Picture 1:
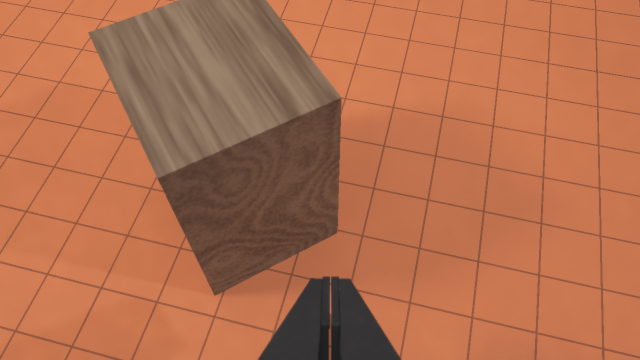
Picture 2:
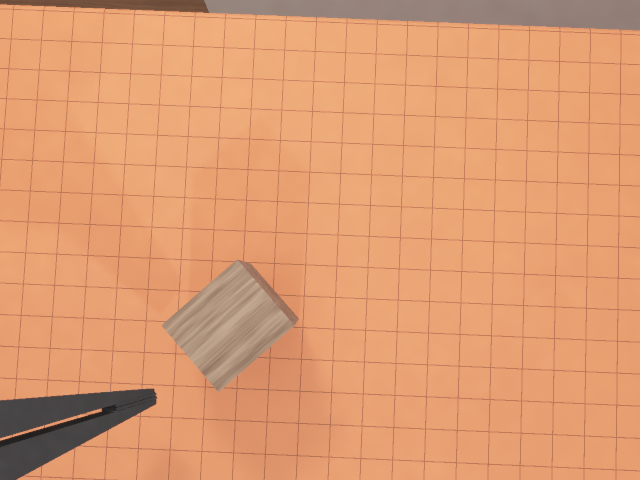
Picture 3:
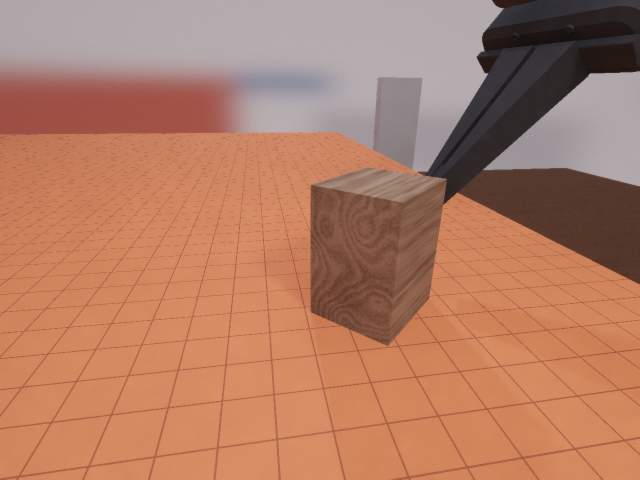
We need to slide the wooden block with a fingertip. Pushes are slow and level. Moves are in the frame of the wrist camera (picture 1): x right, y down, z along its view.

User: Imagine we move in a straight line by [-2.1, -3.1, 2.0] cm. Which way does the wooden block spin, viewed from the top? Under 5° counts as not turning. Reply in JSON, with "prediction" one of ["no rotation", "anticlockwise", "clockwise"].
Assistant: {"prediction": "no rotation"}

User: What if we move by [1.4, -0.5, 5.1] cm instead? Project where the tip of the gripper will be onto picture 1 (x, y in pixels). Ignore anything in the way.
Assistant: [371, 256]

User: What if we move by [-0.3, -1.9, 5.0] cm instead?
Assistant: [317, 212]

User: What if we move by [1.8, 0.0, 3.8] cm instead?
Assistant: [390, 278]

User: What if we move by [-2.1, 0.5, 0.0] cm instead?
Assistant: [235, 329]
